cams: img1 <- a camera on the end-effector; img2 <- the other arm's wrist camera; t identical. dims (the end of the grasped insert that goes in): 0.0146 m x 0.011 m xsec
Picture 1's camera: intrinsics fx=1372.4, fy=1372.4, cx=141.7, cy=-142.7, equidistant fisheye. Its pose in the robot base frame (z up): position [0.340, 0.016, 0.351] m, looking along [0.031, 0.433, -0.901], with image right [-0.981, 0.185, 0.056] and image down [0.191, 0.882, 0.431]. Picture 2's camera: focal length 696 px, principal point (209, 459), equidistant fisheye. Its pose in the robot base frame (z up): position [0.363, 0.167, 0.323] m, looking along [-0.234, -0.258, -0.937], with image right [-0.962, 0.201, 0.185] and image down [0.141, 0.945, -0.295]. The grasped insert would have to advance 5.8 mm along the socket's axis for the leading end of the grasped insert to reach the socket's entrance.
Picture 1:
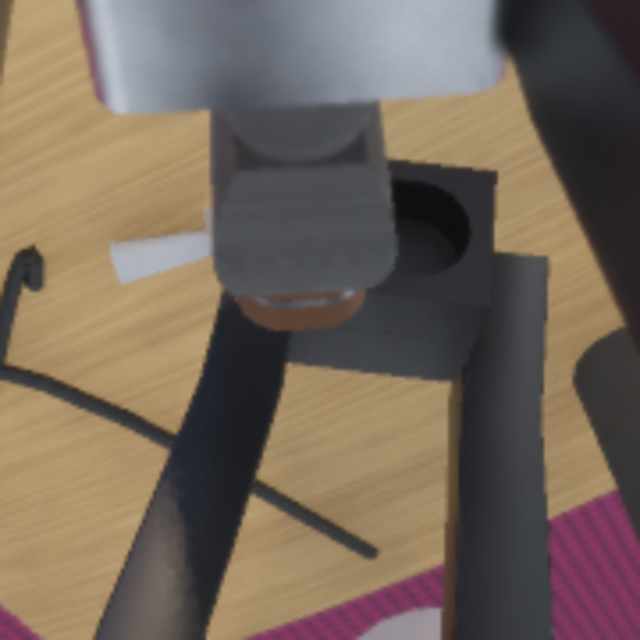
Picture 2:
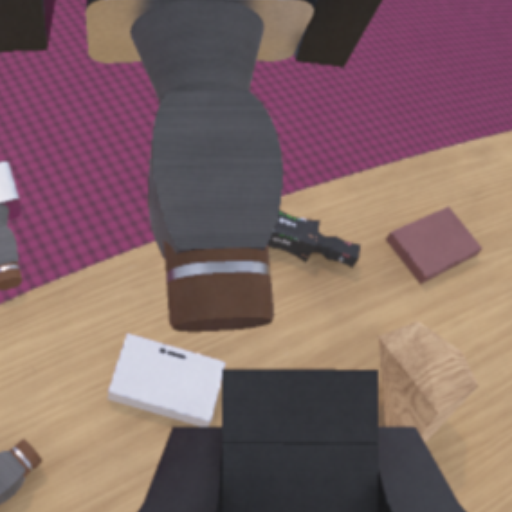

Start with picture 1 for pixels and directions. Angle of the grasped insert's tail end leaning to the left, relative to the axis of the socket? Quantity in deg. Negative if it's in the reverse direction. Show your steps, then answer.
Tip at (300, 288)
30 mm back along its center line: (298, 136)
If it were straight, that would be at (321, 146)
The difference has a component of 24.8 px to the left
At about 10.71 px/mm, that's 24.8 / 10.71 = 2.3 mm
Its tail end leans asin(2.3 / 30) = 4° that way, so its tip points to the right
Answer: 4

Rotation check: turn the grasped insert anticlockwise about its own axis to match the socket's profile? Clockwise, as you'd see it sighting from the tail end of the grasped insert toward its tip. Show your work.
Across its tip, its midline runs from (239, 291) to (362, 284)
Matched to the socket, that would run from (239, 282) to (362, 294)
So it's rolled about 10° anticlockwise
Answer: No

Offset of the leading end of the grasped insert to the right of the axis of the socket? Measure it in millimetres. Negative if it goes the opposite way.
-9.9

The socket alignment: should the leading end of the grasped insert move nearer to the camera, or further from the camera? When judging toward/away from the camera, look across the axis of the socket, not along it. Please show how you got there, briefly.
Picture 1: tip at (300, 288), socket at (402, 226)
Picture 2: tip at (222, 325), socket at (296, 373)
Let g be the gap along the axis, d the offset away from picture 1's camera, and s the offset to the right in picture 1
s ≈ -9.9 mm
In picture 1 it looks -9.5 mm out along the axis: 0.5 g + 0.87 d + 0.05 s = -9.5
In picture 2 it looks 6.7 mm out along the axis: 1.0 g - 0.07 d = 6.7
Solving: g = 5.7 mm, d = -13.7 mm
Answer: Further
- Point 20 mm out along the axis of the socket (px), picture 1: (425, 137)
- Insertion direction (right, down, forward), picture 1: [0.03, 0.69, 0.72]
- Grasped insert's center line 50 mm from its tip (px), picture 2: (196, 20)
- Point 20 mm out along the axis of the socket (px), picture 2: (294, 248)
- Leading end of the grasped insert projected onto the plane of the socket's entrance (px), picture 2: (222, 366)
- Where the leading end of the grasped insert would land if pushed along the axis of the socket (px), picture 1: (297, 310)
